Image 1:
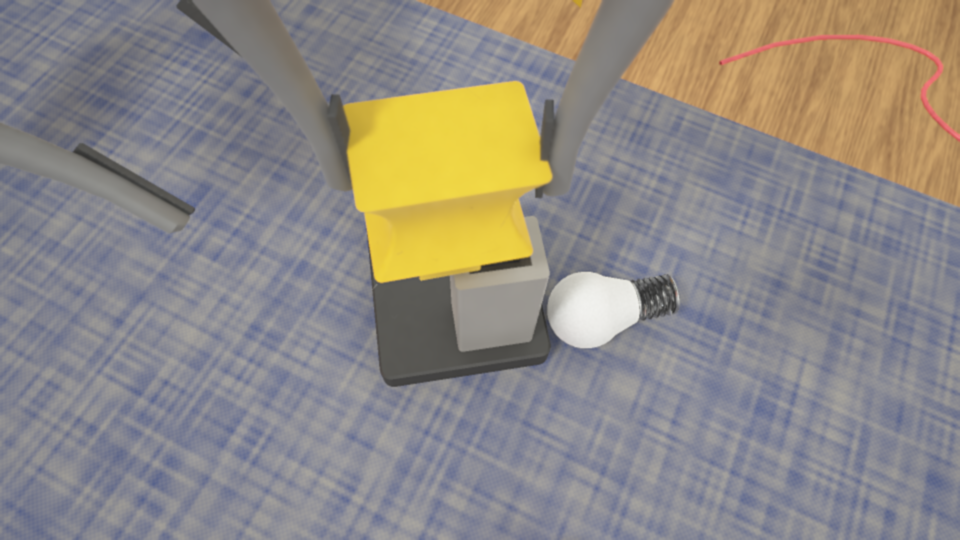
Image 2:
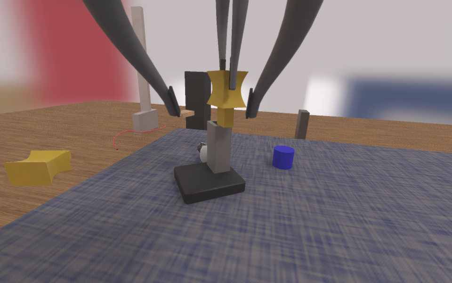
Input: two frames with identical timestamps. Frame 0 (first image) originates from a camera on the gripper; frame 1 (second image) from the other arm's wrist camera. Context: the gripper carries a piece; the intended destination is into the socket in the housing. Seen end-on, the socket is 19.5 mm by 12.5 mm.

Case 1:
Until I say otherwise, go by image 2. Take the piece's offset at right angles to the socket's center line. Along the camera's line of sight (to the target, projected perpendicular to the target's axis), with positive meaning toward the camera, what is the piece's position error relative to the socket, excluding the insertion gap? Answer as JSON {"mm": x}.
{"mm": 14.4}

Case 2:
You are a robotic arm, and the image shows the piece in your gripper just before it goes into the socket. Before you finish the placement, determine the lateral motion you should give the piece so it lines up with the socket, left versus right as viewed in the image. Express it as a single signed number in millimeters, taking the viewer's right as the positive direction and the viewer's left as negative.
-6.6 mm
